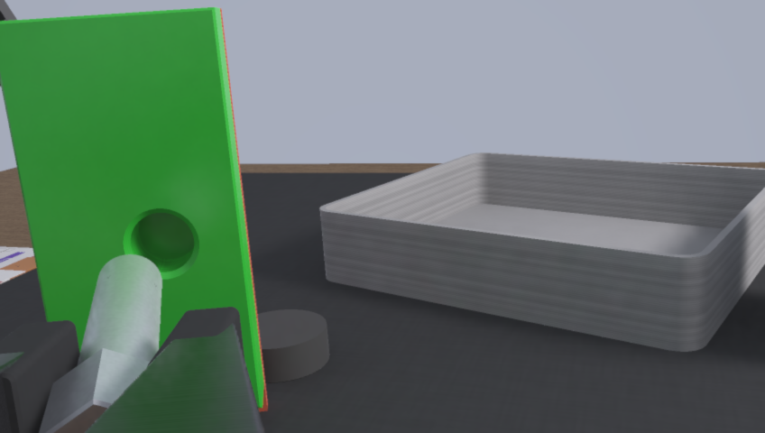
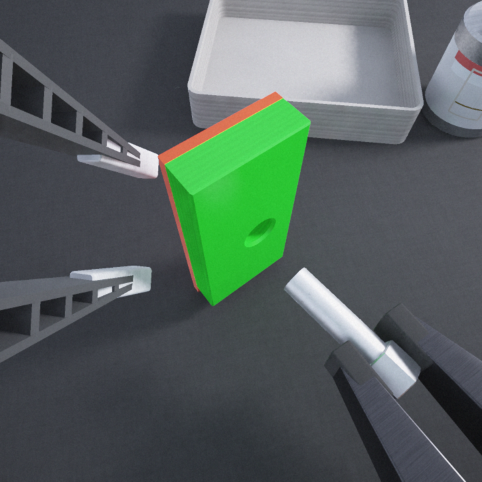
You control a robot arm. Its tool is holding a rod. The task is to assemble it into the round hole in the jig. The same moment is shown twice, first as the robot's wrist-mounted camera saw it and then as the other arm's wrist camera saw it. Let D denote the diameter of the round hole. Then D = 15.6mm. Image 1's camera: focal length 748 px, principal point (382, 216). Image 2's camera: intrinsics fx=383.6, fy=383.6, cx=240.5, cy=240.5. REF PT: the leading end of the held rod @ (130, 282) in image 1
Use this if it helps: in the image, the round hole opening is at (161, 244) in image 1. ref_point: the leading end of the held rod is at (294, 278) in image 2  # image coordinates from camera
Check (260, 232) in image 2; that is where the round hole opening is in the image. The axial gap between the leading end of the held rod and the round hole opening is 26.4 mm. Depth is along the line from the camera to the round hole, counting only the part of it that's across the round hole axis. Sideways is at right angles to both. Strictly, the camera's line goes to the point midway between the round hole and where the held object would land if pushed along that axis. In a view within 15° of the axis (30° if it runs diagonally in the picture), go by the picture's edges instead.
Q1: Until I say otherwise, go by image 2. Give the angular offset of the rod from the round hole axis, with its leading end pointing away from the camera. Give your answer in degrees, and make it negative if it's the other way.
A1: -8.2
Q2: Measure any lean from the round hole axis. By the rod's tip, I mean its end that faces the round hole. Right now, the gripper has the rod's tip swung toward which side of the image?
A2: Left
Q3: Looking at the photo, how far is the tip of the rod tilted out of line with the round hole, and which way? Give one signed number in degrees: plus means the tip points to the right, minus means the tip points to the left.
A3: -4.0°
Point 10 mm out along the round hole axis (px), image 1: (154, 256)
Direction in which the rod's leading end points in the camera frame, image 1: [-0.25, -0.33, 0.91]
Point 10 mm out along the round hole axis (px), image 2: (274, 248)
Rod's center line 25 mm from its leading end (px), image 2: (338, 320)
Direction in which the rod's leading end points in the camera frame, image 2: [-0.70, -0.67, 0.25]
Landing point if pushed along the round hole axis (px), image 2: (255, 236)
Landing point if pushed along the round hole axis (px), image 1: (151, 247)
